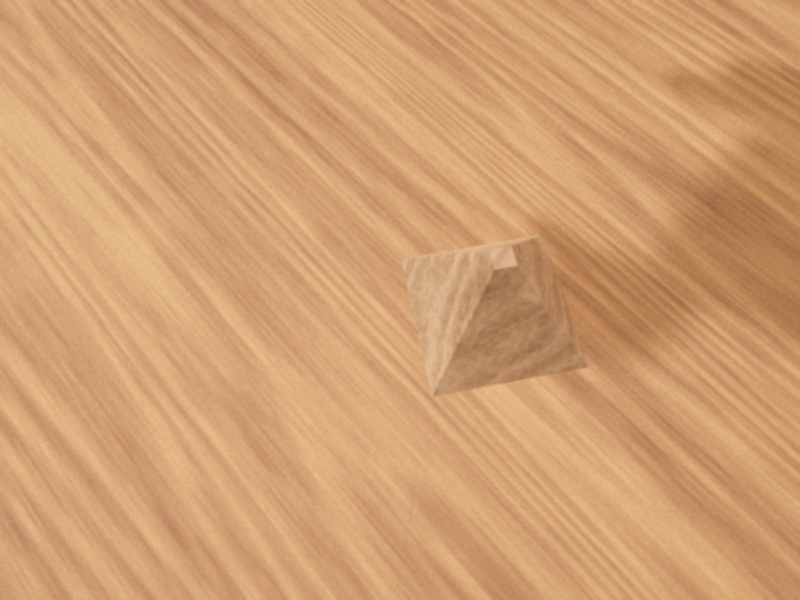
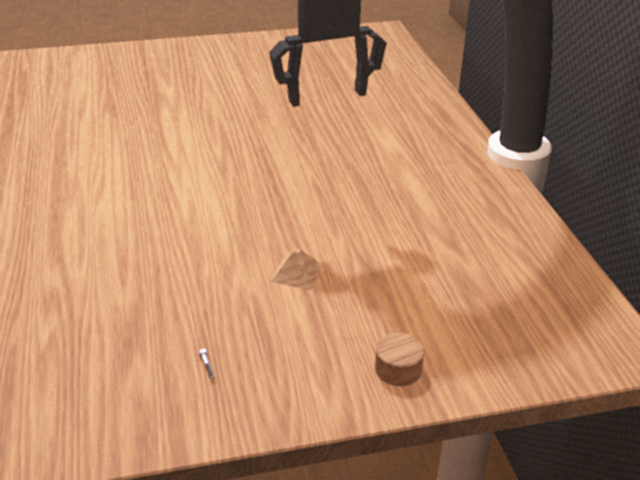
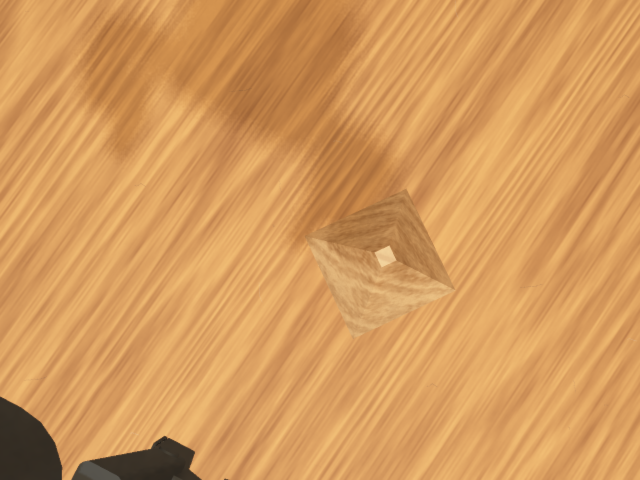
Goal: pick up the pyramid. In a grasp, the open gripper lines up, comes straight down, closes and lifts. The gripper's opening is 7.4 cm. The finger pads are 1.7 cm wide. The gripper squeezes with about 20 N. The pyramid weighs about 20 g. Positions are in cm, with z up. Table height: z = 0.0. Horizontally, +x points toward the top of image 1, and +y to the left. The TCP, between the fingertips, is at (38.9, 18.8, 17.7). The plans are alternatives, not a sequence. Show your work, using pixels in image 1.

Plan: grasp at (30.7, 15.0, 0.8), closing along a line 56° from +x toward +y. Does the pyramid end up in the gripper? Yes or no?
Open fingertips: (446, 176) and (640, 279)
Their height above the table: 0.8 cm
Way in: clear.
The fingers overlap it by 0.4 cm from their tips.
They meet a corner or a slope.
That's too steep for friction to hold.
Answer: No

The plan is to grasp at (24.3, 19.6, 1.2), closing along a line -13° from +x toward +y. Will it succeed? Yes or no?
Open fingertips: (370, 533) and (430, 294)
Their height above the table: 1.2 cm
Way in: a finger hits the pyramid at (463, 257).
Answer: No
